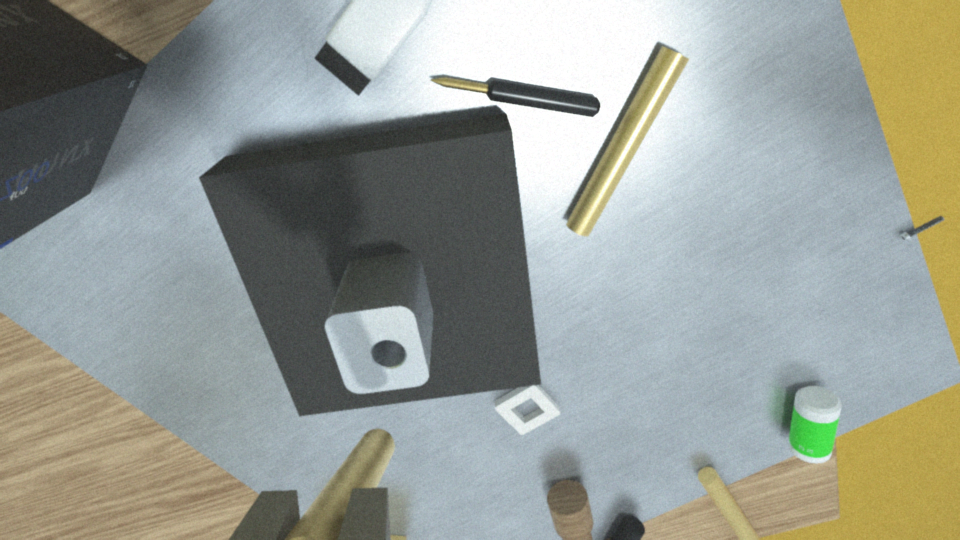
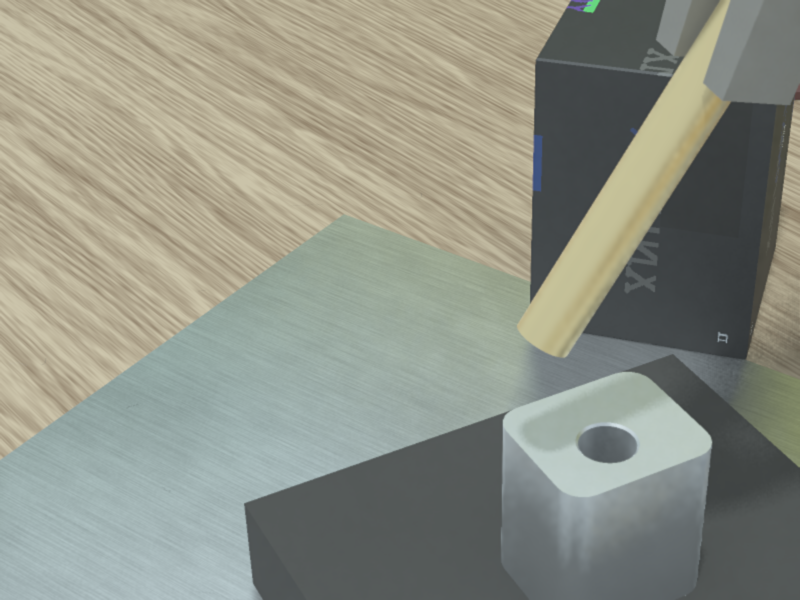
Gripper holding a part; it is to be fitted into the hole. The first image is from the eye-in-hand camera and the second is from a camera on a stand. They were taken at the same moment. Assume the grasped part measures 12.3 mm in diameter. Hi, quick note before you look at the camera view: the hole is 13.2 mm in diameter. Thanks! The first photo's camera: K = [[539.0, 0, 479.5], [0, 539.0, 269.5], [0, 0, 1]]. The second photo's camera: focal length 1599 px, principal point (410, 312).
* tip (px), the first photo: (377, 446)
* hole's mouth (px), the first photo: (388, 354)
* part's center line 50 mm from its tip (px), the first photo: (344, 499)
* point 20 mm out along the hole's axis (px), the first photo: (381, 389)
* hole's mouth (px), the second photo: (607, 442)
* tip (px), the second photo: (542, 339)
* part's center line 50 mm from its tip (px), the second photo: (669, 139)
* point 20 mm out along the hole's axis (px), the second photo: (611, 371)
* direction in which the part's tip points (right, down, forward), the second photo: [-0.48, 0.81, 0.34]
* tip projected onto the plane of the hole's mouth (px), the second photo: (539, 454)
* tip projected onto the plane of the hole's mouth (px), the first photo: (387, 386)

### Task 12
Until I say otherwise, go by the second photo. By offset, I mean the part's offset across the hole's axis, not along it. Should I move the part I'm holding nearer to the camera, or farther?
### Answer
I should move it farther.

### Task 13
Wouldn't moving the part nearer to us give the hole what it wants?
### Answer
No

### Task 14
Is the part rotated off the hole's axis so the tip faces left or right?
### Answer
left

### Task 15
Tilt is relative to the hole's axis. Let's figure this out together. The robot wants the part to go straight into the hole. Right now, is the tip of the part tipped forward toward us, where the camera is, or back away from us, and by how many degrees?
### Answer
Forward toward us, 16 degrees.

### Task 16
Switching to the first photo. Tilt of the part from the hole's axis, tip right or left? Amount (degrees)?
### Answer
right, 7°

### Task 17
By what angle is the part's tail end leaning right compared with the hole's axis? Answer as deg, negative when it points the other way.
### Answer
-7
